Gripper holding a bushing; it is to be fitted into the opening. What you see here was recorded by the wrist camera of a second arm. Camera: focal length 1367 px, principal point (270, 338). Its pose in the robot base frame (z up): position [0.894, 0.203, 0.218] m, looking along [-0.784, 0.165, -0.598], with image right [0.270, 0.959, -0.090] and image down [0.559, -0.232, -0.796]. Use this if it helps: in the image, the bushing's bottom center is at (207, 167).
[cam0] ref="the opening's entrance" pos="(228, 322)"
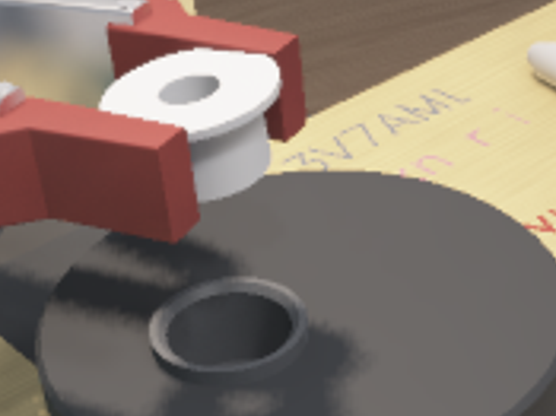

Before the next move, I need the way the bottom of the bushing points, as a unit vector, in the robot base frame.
[0.03, 0.09, -1.00]
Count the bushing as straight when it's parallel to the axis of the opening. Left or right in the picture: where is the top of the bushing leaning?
Left
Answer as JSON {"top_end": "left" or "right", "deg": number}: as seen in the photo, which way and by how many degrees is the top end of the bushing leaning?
{"top_end": "left", "deg": 5}
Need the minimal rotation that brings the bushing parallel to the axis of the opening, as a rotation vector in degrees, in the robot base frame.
[-5, 2, 0]
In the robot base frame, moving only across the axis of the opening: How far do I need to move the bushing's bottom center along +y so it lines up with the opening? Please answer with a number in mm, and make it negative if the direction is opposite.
0.0
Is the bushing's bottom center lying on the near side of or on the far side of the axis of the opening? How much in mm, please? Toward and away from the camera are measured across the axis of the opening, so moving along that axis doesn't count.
1.0 mm to the near side
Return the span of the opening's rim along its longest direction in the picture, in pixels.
127
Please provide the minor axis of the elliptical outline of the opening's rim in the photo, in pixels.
74
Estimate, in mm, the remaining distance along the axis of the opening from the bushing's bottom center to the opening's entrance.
39.6 mm
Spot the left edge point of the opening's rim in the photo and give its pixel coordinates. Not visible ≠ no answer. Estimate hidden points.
(164, 331)
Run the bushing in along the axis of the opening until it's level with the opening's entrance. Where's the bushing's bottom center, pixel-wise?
(229, 325)
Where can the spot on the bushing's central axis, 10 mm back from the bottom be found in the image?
(197, 124)
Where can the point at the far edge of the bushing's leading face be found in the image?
(203, 137)
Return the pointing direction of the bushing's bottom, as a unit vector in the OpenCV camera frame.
[0.18, 0.79, 0.59]
